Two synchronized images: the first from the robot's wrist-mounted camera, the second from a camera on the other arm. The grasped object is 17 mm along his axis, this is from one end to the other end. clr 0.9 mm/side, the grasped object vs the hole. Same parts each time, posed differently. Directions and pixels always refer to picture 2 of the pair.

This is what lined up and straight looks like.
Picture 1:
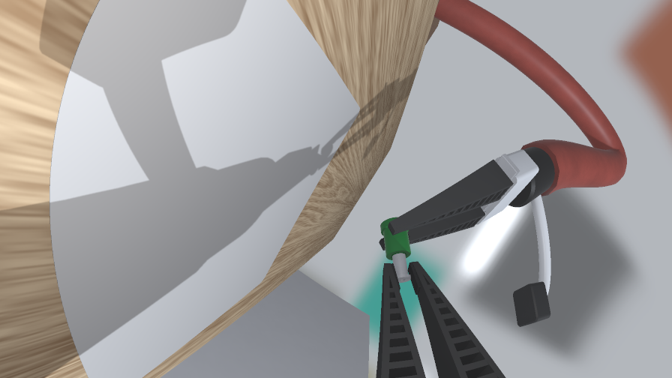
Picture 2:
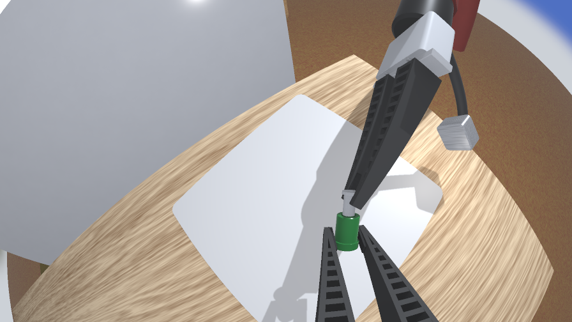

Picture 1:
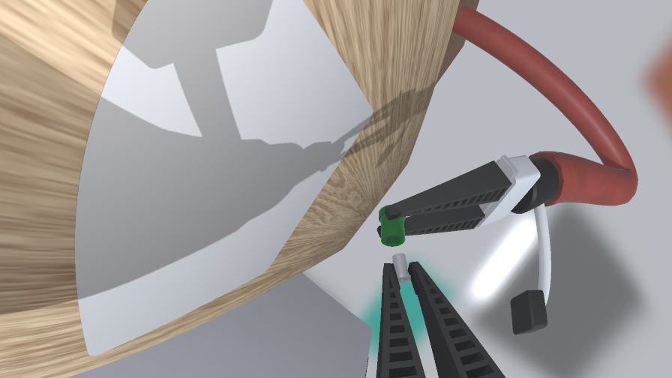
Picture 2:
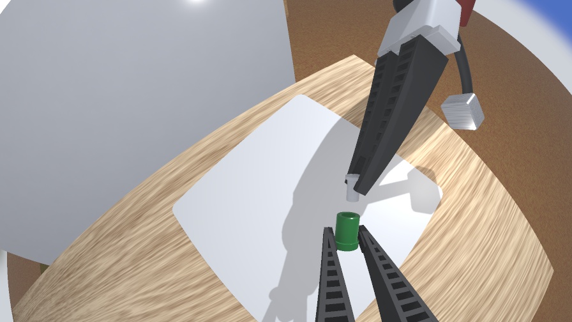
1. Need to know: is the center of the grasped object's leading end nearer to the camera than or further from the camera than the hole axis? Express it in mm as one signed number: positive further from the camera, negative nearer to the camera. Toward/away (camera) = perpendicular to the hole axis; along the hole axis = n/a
-2.9
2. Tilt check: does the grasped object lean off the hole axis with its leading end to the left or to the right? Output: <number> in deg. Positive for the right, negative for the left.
0
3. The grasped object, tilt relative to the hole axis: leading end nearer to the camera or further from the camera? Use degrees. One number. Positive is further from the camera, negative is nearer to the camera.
7
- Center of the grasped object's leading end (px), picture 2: (352, 199)
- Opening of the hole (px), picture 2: (348, 214)
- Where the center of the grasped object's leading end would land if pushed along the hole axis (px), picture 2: (350, 216)
